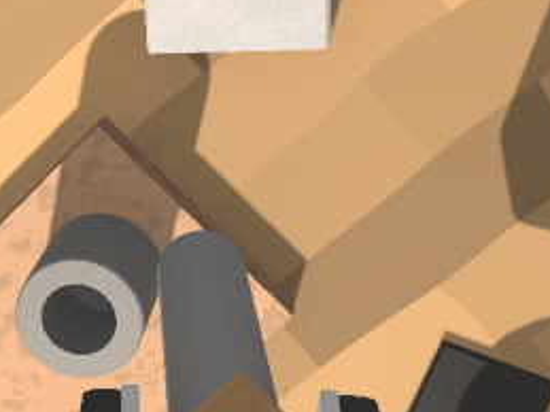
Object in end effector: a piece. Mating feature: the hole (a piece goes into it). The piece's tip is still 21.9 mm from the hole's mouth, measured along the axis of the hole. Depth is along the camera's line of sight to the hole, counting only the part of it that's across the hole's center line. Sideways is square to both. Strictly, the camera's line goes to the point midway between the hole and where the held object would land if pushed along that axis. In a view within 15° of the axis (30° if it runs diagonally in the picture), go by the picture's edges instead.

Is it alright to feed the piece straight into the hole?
No. Swing the piece's back end 9 degrees left and 4 degrees away from the camera, pivoting on its tip. Shift the piece 13.7 mm left and 24.7 mm away from the camera. Then guide it straight in.
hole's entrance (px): [78, 319]
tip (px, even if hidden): [201, 270]
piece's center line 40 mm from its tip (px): [220, 399]
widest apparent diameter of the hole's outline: 77 px
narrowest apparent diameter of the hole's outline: 69 px
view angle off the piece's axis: 21 degrees
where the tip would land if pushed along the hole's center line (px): [217, 217]
